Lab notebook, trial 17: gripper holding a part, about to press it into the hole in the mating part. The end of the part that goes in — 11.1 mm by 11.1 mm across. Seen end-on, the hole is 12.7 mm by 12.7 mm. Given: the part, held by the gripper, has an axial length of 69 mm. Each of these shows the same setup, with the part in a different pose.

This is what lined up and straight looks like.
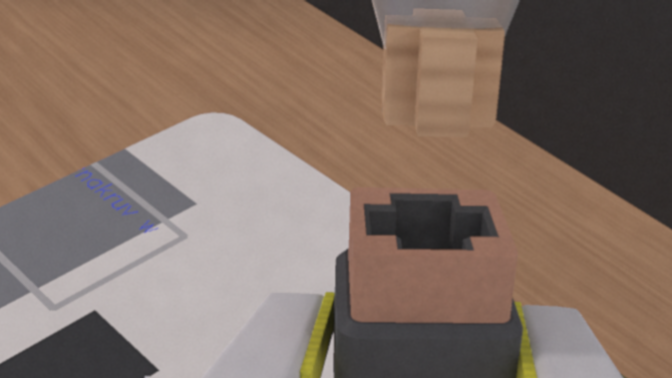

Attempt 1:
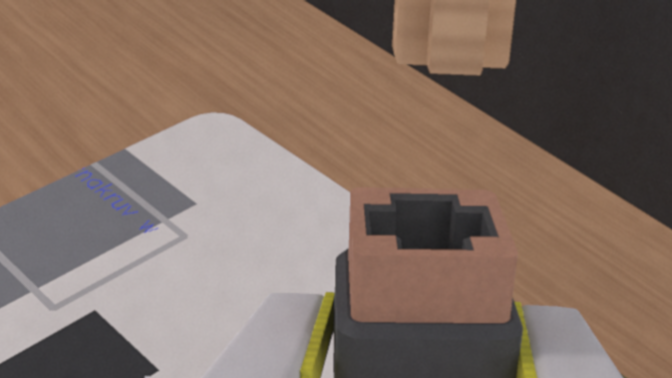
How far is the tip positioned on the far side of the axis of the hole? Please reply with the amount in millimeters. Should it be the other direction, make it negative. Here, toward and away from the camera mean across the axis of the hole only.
1.5

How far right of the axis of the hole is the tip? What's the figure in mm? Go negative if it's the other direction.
0.8
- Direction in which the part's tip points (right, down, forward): [-0.05, 0.90, 0.44]

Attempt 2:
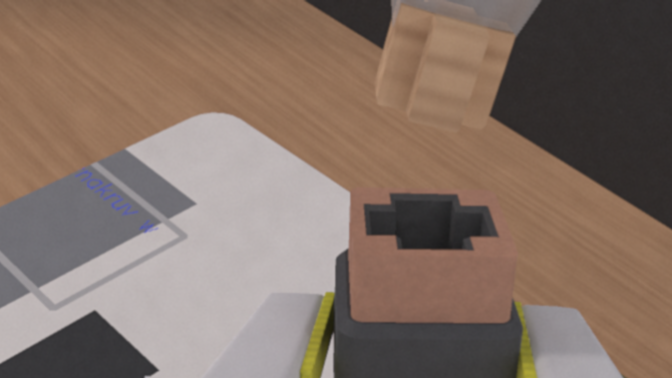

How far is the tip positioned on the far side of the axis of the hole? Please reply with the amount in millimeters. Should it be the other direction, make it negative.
-1.1

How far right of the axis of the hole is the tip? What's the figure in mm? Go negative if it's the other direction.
-1.0
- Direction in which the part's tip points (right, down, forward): [-0.26, 0.86, 0.43]

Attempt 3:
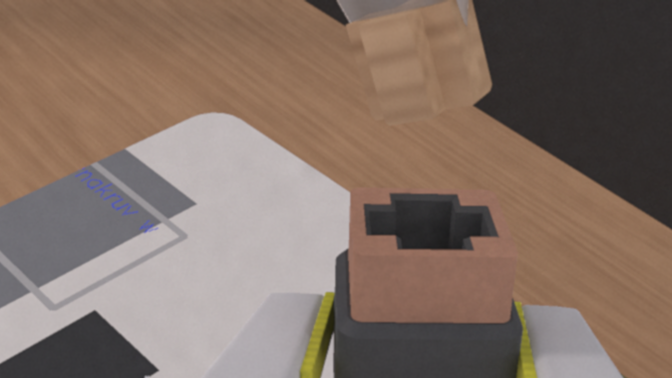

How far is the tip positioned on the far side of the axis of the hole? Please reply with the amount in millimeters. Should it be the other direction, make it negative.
-2.3

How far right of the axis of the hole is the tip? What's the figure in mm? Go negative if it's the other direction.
-0.5
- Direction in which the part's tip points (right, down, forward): [0.27, 0.90, 0.33]

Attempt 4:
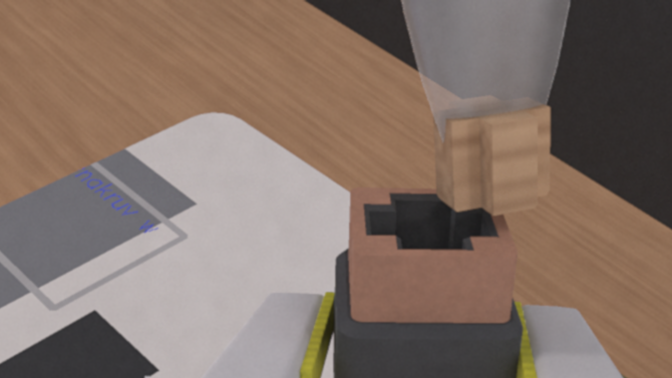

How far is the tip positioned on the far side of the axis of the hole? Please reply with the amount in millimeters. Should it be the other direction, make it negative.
3.2

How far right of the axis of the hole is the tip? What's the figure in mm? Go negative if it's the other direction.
6.6
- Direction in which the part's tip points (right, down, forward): [0.06, 0.92, 0.39]

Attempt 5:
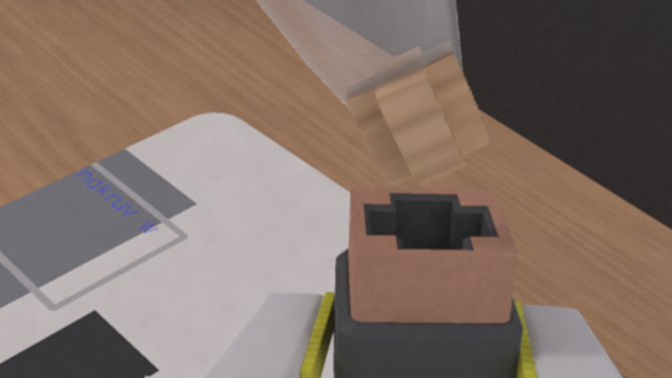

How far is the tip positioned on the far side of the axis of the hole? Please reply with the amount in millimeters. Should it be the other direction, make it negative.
-2.2

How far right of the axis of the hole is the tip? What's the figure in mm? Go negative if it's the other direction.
0.4
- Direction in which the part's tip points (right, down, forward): [0.42, 0.81, 0.42]

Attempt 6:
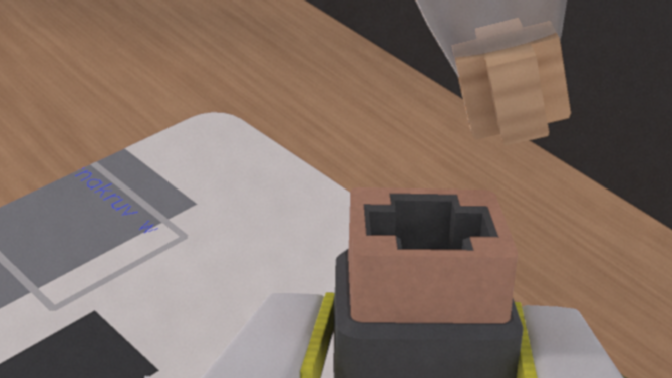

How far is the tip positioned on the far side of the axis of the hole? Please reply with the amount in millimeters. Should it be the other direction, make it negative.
12.7

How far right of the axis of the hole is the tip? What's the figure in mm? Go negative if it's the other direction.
8.7
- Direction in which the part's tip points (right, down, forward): [0.24, 0.80, 0.55]

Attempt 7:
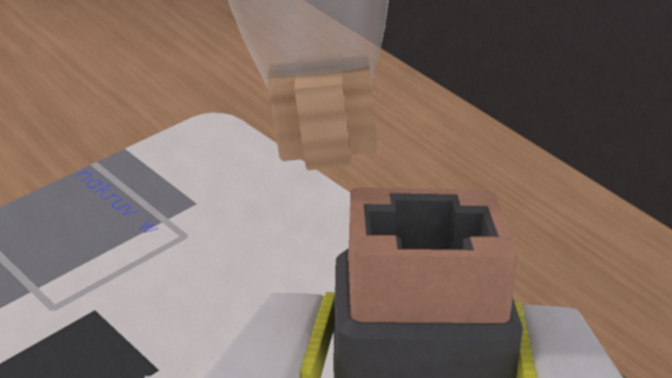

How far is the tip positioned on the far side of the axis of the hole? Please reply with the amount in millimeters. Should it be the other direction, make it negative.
10.3

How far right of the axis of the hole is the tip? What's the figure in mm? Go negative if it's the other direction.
-11.5
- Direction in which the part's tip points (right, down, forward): [0.08, 0.85, 0.53]
